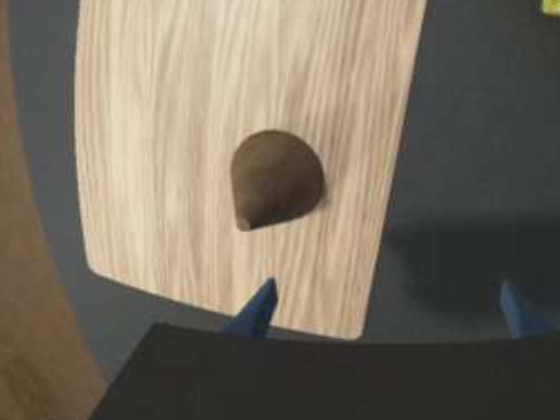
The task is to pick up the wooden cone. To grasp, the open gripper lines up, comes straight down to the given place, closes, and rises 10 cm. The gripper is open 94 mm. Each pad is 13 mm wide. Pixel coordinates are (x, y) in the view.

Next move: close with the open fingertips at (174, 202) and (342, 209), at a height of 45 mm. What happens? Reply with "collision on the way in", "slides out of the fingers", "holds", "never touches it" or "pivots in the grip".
holds
